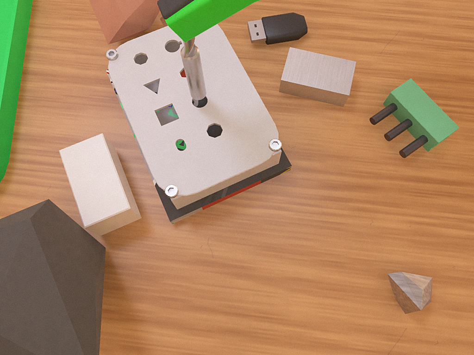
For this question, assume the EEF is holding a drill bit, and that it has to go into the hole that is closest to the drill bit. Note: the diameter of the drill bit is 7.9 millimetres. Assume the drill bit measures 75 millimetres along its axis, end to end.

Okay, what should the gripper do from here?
It's lined up and straight, so slide it straight in.
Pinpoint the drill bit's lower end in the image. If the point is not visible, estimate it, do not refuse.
[198, 93]
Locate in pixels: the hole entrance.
[199, 100]
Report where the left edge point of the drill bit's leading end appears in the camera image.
[192, 95]
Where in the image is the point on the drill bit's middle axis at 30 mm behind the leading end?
[190, 56]
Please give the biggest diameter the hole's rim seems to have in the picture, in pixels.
16 px
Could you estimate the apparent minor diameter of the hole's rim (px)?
14 px
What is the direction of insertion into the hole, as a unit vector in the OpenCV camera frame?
[0.01, 0.32, 0.95]
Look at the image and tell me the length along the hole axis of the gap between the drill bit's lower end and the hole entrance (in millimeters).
7 mm
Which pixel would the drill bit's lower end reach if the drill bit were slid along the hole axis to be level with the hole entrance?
[199, 100]
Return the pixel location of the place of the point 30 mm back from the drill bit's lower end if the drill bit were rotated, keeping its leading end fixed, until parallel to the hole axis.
[190, 56]
